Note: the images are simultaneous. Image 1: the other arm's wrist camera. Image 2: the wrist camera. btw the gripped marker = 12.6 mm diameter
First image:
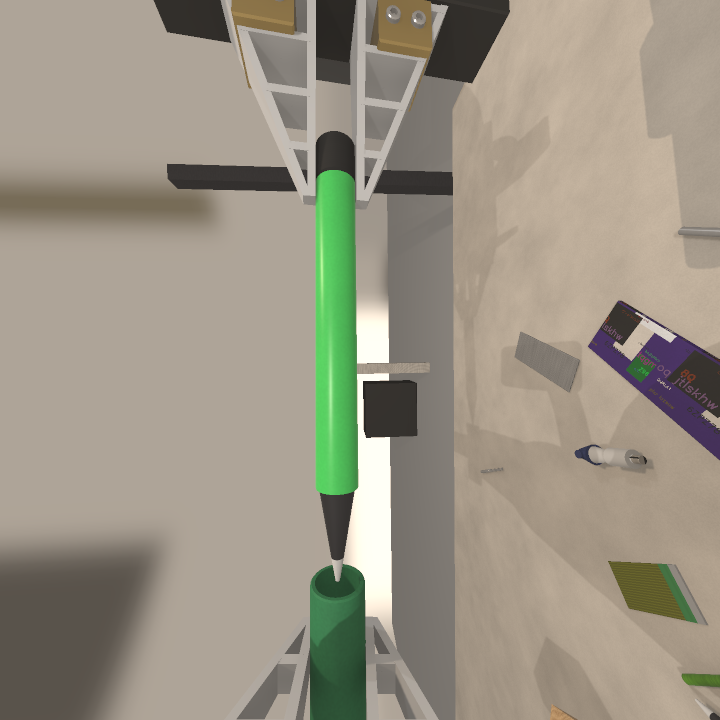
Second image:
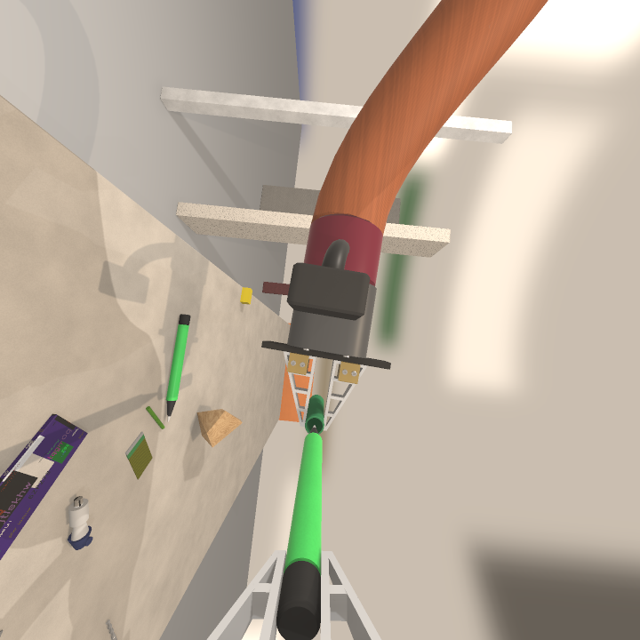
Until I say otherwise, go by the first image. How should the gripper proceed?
It's lined up and straight, so push it straight in.
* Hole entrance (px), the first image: (337, 580)
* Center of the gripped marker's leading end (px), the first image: (337, 580)
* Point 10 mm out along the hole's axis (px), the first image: (337, 544)
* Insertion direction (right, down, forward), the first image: [0.01, 1.00, -0.07]
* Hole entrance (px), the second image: (314, 425)
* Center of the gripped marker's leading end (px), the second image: (314, 426)
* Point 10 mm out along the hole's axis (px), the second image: (314, 431)
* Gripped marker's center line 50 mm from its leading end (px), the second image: (311, 460)
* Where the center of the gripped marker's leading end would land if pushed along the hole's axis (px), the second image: (314, 425)
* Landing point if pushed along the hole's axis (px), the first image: (337, 580)
